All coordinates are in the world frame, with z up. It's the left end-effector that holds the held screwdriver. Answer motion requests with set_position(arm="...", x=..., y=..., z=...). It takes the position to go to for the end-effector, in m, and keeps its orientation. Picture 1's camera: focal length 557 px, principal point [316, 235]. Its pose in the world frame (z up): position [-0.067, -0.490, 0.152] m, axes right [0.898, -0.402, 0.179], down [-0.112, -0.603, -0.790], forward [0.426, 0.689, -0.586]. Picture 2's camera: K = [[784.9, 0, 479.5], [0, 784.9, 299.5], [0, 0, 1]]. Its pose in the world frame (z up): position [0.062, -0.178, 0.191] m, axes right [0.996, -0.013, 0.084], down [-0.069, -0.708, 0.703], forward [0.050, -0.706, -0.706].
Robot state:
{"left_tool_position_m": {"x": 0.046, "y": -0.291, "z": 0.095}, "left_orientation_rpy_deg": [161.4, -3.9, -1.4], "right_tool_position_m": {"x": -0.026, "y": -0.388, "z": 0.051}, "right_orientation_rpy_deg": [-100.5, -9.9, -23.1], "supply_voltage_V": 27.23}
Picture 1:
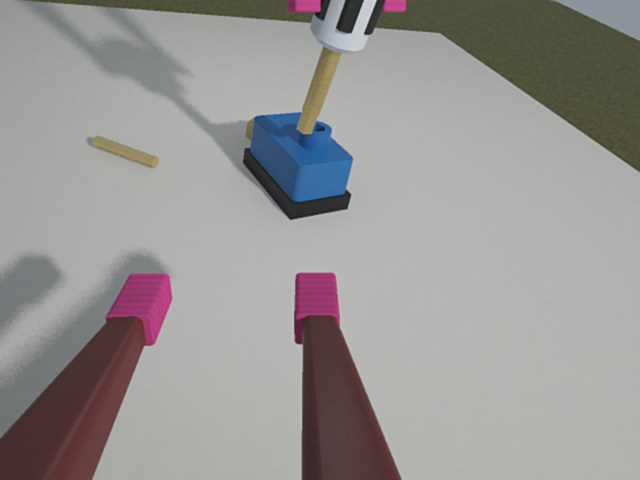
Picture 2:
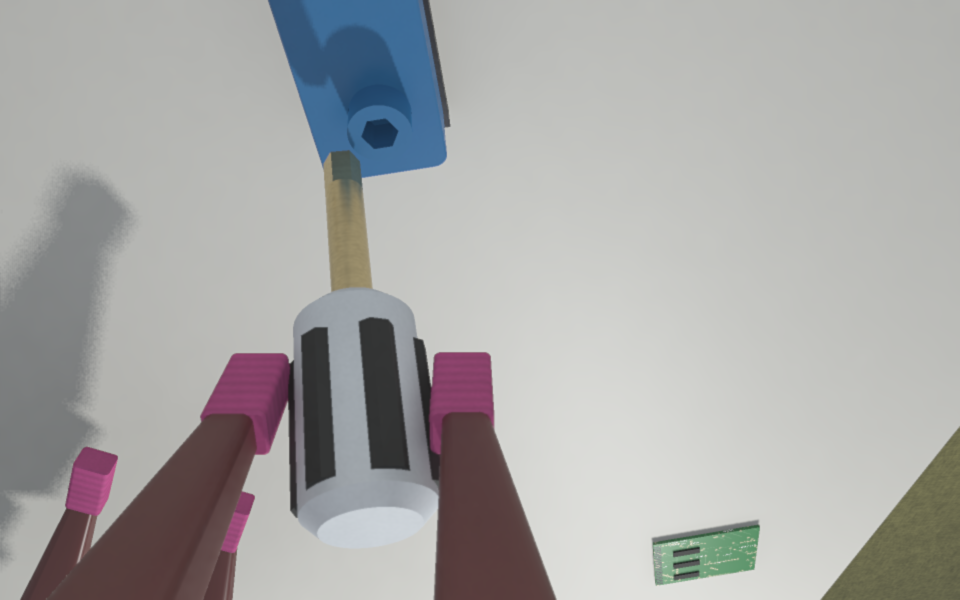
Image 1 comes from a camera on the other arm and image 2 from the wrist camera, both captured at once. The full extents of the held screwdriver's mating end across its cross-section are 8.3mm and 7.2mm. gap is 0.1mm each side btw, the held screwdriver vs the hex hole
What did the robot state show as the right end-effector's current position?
{"x": -0.026, "y": -0.388, "z": 0.051}

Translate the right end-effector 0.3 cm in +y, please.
set_position(arm="right", x=-0.026, y=-0.385, z=0.051)
